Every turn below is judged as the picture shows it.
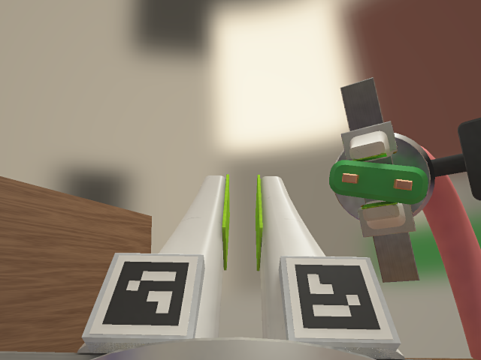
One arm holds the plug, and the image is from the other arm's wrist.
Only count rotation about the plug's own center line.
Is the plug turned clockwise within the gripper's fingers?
yes
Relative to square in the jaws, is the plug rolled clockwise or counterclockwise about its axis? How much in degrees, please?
19 degrees clockwise
